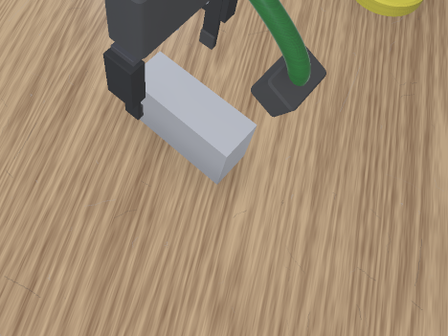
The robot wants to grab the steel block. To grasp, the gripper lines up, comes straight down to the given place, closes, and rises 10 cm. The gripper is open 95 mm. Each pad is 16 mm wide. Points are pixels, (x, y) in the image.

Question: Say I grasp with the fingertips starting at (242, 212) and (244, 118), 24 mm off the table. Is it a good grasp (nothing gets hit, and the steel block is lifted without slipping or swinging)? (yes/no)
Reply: no
